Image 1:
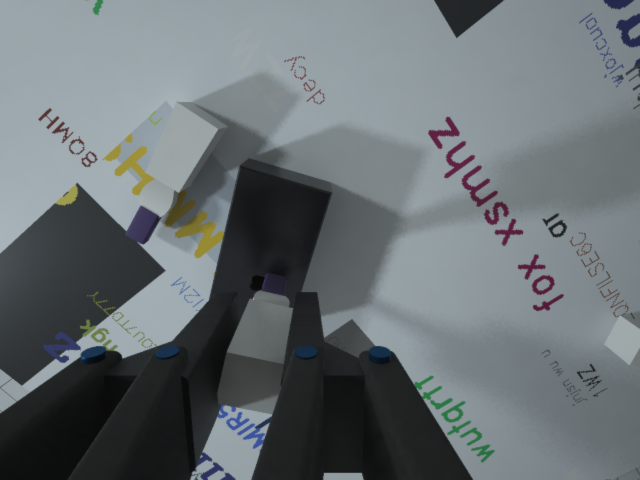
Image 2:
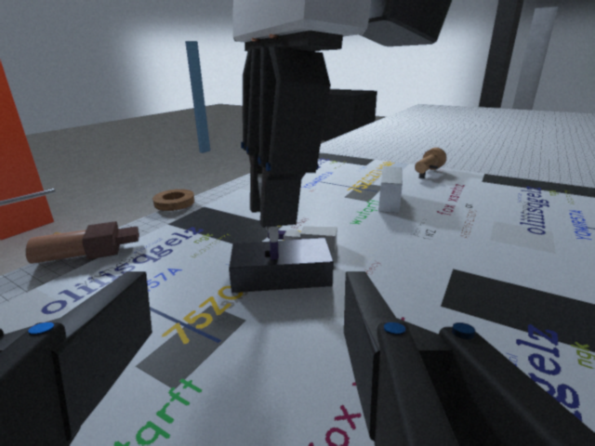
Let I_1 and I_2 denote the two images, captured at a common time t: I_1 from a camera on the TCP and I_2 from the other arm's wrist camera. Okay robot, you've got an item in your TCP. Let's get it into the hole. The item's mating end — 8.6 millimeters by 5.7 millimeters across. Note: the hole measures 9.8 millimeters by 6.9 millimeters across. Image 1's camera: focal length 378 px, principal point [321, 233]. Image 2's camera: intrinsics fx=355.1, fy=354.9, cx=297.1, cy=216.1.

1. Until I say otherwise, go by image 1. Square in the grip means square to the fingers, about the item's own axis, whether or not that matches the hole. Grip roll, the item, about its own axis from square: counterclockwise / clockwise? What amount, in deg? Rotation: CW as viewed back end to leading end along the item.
clockwise, 15°

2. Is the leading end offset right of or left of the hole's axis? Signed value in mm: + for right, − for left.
4.2

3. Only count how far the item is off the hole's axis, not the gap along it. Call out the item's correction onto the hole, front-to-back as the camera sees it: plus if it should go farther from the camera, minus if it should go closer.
+3.3 mm

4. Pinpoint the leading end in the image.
[275, 280]

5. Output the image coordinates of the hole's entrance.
[263, 285]

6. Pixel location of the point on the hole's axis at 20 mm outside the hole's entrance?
[255, 310]

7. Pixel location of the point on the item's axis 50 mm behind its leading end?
[258, 362]

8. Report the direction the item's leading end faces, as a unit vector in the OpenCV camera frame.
[-0.02, -0.33, 0.94]

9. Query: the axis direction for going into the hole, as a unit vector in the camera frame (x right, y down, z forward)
[-0.01, -0.32, 0.95]

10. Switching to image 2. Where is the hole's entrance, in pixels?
[269, 253]

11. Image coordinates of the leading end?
[274, 256]

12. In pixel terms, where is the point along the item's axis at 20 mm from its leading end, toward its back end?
[273, 231]

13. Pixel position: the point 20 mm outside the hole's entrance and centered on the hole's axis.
[268, 229]

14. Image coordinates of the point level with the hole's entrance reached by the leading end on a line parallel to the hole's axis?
[274, 256]

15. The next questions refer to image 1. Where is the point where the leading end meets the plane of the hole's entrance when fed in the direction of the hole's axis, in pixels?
[275, 280]

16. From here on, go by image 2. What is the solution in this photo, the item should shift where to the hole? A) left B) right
A

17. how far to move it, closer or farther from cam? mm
farther, 4.2 mm
